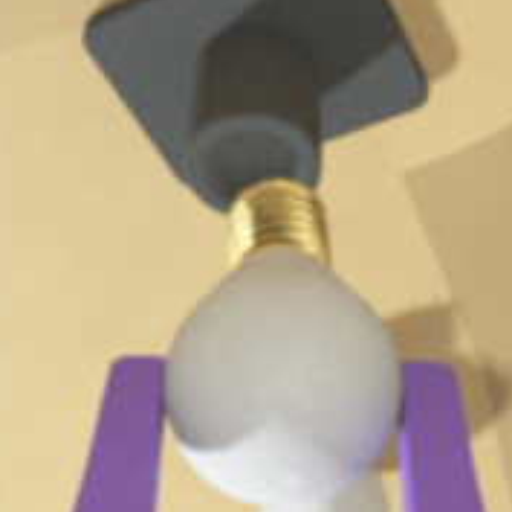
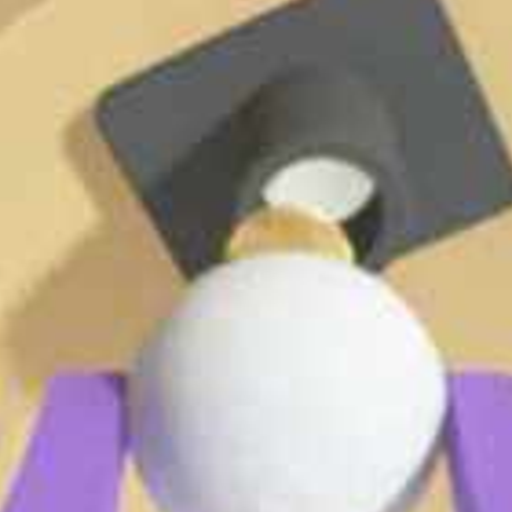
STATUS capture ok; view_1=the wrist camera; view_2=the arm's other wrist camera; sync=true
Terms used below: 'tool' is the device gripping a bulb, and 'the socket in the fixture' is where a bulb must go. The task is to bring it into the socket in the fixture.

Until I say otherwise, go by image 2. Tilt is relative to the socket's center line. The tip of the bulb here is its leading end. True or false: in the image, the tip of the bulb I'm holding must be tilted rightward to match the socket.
False
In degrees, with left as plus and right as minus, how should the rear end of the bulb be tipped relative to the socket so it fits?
-2°
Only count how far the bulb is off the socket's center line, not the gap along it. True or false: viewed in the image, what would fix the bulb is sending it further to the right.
True
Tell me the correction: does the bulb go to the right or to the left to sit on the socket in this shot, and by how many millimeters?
To the right, 3.5 millimeters
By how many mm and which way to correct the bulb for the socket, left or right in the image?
3.5 mm right
